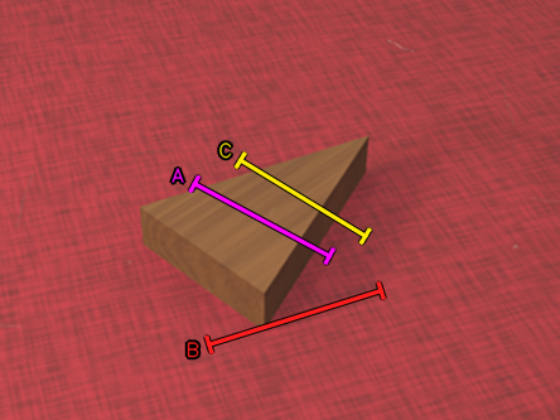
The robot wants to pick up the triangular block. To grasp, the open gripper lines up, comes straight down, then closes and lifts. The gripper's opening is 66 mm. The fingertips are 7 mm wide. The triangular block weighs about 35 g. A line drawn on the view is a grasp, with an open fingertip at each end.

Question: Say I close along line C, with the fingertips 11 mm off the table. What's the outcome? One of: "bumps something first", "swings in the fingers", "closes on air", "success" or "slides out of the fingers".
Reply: success
